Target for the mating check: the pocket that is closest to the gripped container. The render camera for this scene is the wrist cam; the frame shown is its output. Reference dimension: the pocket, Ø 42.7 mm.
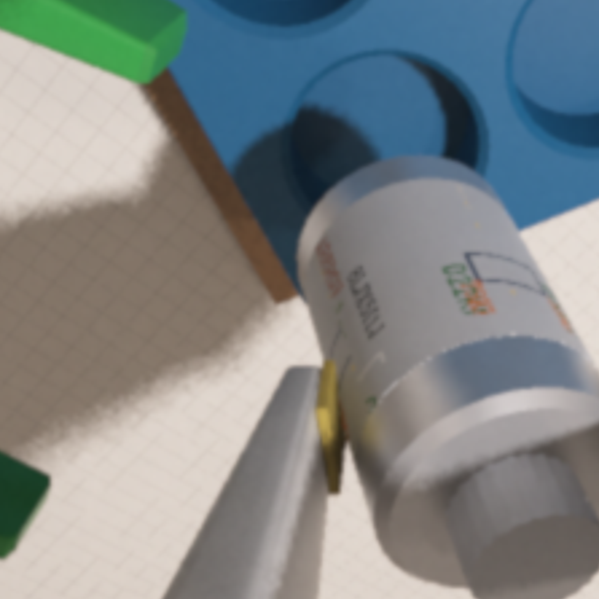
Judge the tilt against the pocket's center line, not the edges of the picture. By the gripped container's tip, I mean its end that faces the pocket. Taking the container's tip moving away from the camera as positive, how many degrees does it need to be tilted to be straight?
5°
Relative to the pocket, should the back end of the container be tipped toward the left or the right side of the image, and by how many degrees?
Toward the left side, 8 degrees
